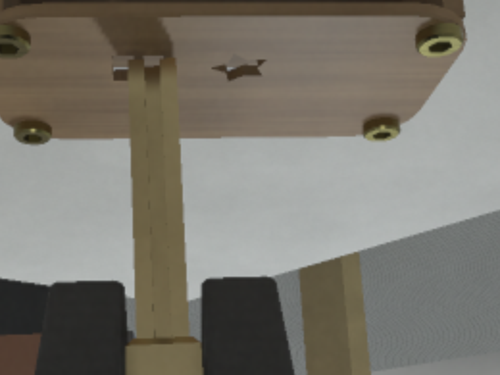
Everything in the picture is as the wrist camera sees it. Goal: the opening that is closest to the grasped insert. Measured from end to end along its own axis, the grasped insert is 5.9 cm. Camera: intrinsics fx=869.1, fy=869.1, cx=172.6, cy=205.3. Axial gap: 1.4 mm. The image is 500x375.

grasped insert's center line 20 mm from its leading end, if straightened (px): [154, 195]
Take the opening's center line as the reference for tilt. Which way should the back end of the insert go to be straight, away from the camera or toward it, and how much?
Toward the camera, 2 degrees.
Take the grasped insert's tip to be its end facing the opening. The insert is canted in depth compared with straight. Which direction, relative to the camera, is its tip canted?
Toward the camera
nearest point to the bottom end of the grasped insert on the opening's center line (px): [138, 76]
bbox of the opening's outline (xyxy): [112, 56, 164, 80]
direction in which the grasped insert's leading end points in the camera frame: [-0.04, -0.96, 0.28]
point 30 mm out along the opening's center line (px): [141, 259]
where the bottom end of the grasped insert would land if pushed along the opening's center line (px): [152, 60]
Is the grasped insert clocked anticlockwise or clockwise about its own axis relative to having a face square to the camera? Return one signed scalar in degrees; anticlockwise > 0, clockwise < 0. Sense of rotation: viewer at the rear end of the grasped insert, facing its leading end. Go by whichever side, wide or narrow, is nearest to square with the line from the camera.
0
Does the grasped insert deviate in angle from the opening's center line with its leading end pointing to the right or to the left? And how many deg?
1 deg left
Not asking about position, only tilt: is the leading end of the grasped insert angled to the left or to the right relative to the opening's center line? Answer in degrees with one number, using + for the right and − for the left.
-1
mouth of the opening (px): [138, 68]
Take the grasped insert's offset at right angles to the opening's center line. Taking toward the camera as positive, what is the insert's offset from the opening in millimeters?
2.4 mm
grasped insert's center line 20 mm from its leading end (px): [157, 197]
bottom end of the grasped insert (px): [152, 69]
